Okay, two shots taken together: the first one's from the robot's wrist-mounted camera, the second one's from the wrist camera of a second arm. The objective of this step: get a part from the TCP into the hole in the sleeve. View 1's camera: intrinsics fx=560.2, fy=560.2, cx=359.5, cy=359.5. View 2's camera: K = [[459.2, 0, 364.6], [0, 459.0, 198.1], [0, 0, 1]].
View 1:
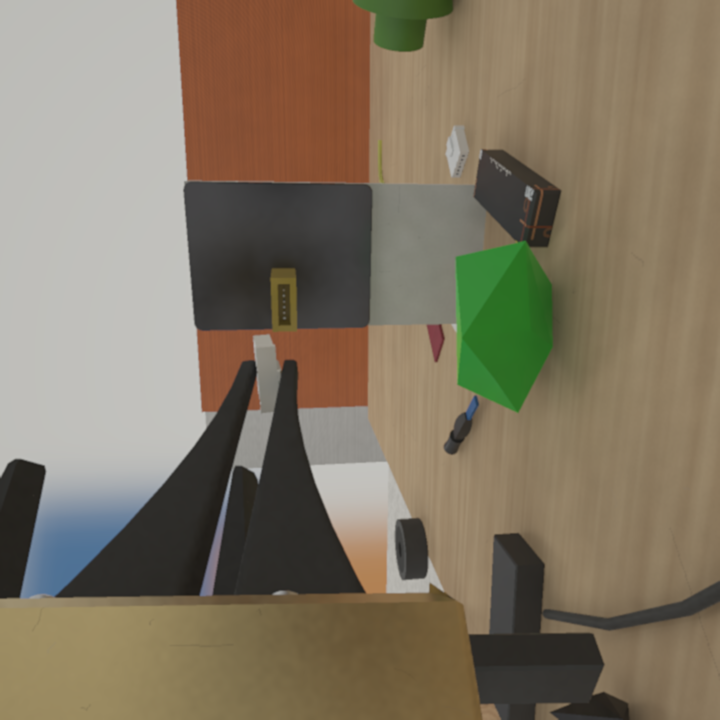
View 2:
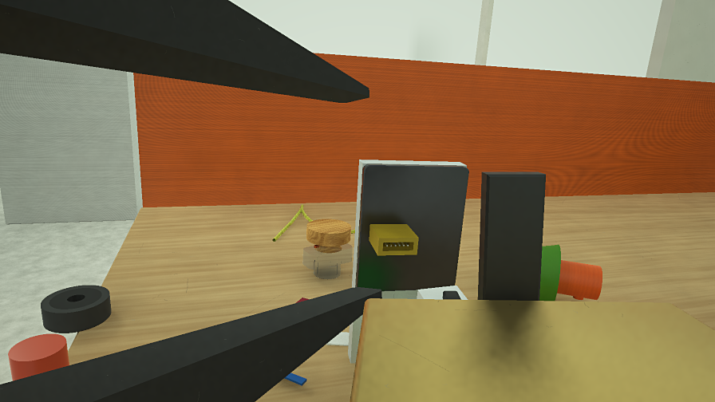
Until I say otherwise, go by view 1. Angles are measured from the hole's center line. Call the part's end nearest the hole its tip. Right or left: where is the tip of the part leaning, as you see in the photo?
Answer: left

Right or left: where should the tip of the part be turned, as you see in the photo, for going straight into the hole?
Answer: right

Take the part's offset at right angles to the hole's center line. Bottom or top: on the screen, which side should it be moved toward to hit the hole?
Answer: top

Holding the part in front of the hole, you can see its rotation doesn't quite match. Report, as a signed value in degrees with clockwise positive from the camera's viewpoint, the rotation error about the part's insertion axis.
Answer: -2 degrees

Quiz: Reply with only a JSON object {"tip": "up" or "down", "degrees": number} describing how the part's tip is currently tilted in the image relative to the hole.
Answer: {"tip": "down", "degrees": 3}

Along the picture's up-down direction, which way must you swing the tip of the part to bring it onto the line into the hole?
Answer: Upward

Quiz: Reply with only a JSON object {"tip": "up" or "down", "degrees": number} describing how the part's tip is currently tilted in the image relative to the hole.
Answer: {"tip": "down", "degrees": 3}

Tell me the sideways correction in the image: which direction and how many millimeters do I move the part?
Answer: Right, 6.5 mm

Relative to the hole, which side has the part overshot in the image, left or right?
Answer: Left

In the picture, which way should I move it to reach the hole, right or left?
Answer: right
